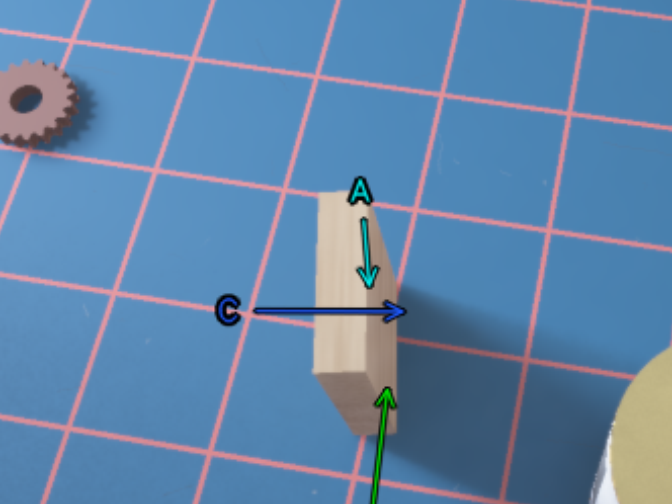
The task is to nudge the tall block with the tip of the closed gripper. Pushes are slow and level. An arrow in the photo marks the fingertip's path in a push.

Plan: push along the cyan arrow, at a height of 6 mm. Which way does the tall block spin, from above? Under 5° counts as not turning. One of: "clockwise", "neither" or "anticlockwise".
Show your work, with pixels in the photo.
The push goes from (363, 220) to (369, 285).
In the photo, it goes mostly down.
The center of mass is at (360, 321). Projected to the push's height, it's at (373, 352).
The push's line passes through the center of mass.
Pushing down, through the center of mass, slides it with almost no turn.
Answer: neither
